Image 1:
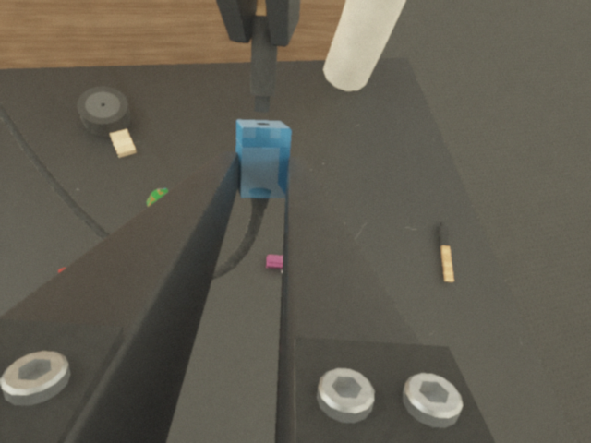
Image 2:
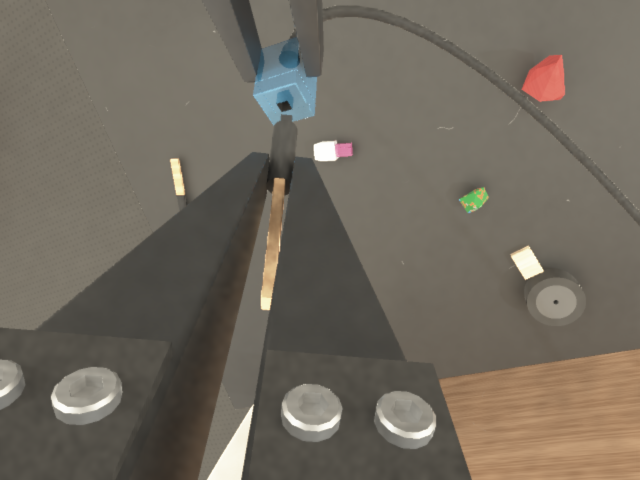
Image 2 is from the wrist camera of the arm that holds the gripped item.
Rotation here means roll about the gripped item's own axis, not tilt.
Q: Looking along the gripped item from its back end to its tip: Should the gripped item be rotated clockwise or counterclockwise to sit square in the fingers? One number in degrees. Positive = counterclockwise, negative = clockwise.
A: 0.0
